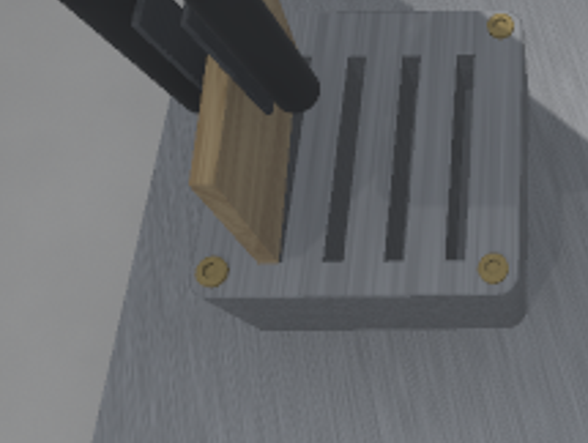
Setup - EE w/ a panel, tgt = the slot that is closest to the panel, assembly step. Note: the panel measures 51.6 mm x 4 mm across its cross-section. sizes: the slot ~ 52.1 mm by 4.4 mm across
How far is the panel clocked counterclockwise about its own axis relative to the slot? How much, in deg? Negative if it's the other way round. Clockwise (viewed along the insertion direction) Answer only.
3
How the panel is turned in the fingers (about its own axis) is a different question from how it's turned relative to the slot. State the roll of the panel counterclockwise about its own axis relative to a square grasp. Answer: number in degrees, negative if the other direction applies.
3
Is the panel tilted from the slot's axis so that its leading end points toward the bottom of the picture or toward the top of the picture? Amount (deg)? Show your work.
Leading end at (279, 150)
20 mm back along its center line: (259, 112)
If it were straight, that would be at (247, 112)
The difference has a component of 0.5 px toward the top of the picture
At about 4.58 px/mm, that's 0.5 / 4.58 = 0.1 mm
Its rear end leans asin(0.1 / 20) = 0° that way
Answer: 0°
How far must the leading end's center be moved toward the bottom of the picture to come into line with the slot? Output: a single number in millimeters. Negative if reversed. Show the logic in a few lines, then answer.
Leading end at (279, 150), slot at (287, 152)
Gap along the axis ≈ 8.3 mm
Pushed straight in, it lands at (291, 164)
Its miss has a component of 11.9 px toward the bottom of the picture
Scale that way ≈ 4.03 px/mm
Offset = 11.9 / 4.03 = 3.0 mm
Answer: -3.0
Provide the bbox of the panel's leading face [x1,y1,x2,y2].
[259, 50, 298, 264]
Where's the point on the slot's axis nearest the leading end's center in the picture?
(276, 138)
